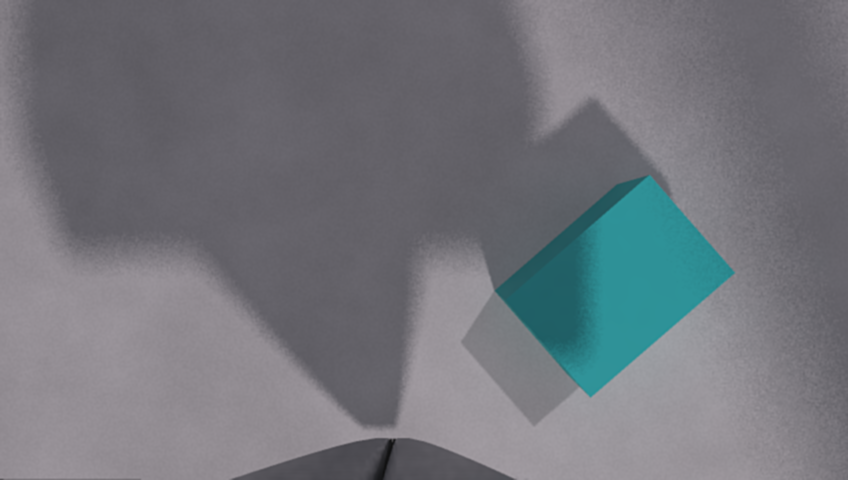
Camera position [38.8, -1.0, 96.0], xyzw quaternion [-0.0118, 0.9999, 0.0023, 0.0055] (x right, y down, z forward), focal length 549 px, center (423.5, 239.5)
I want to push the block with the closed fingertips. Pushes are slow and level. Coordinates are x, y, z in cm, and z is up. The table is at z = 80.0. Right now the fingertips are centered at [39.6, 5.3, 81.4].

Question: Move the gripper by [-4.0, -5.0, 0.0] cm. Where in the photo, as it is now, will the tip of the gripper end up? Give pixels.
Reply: [547, 284]

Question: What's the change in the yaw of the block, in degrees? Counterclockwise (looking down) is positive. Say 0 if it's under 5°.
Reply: -31

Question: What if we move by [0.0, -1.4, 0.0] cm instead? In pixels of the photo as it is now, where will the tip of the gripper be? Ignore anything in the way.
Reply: [394, 416]
